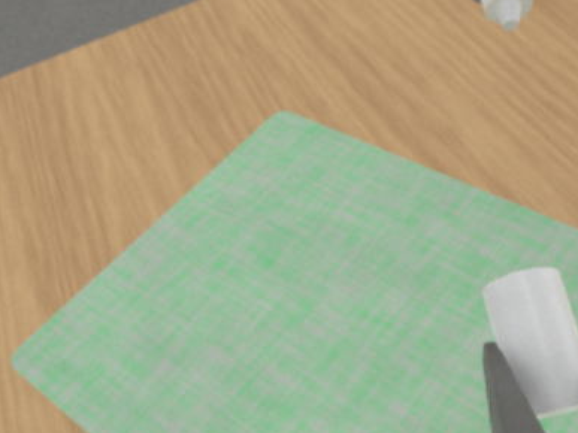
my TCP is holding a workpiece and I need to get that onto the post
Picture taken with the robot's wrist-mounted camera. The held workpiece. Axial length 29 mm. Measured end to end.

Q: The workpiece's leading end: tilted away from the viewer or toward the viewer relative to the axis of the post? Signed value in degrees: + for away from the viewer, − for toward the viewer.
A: +1.1
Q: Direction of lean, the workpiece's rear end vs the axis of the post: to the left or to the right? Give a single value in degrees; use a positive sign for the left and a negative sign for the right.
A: -9.1
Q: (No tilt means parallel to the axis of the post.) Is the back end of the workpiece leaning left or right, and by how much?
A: Right, 9.1°
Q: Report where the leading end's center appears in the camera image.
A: (519, 281)
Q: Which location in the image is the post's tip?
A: (510, 25)
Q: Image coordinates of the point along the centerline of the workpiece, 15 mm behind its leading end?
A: (539, 346)
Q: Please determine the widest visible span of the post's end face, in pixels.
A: 16
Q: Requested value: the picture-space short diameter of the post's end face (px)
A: 10
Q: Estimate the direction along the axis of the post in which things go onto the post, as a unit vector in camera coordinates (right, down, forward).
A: [-0.06, -0.97, 0.25]
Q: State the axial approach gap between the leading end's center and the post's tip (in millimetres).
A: 65.1
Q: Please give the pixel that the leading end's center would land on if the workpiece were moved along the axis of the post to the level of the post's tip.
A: (488, 29)
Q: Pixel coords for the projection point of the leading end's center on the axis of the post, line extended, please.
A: (545, 278)
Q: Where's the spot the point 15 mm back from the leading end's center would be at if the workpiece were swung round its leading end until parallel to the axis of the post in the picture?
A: (528, 348)
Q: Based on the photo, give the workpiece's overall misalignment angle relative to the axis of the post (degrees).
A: 9.2
